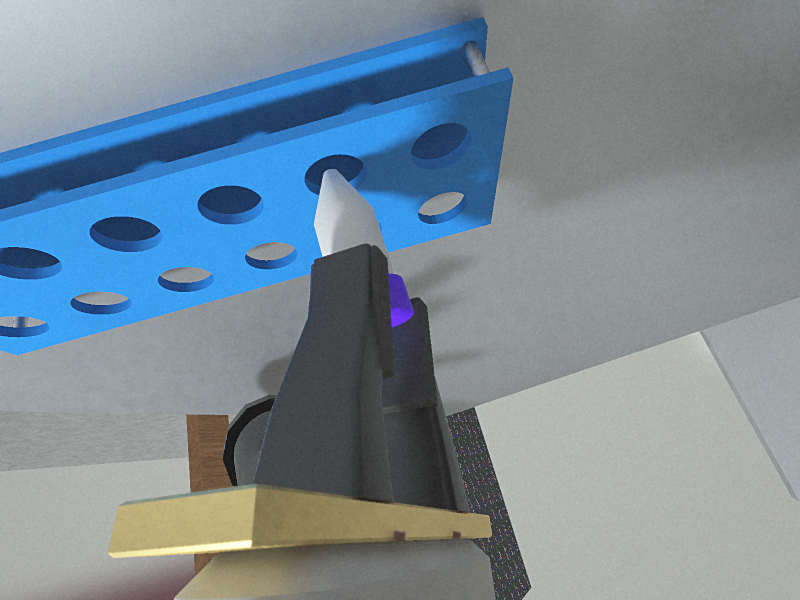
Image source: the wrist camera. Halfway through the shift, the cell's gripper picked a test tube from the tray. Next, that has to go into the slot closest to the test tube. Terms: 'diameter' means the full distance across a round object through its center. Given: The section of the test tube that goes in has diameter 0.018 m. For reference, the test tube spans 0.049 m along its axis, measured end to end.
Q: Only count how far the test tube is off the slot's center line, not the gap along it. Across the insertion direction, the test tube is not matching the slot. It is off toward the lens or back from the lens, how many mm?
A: Toward the lens, 3.8 mm.
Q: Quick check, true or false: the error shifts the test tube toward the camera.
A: True
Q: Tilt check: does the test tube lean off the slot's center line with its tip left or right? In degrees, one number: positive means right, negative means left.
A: -3
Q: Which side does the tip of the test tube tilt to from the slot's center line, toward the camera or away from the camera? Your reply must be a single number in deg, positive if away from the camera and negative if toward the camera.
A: -5
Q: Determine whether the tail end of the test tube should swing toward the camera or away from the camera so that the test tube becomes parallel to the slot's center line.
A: Toward
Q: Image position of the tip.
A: [330, 173]
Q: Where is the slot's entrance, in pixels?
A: [336, 176]
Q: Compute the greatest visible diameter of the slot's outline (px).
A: 63 px
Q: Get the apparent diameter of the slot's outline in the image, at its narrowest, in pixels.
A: 42 px
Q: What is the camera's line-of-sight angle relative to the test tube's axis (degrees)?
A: 55°
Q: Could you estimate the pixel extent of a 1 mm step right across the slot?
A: 3.2
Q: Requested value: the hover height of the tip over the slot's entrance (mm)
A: 1.5 mm
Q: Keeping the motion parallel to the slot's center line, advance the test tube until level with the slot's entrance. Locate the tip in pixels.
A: [329, 169]
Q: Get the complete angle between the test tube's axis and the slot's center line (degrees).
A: 6°
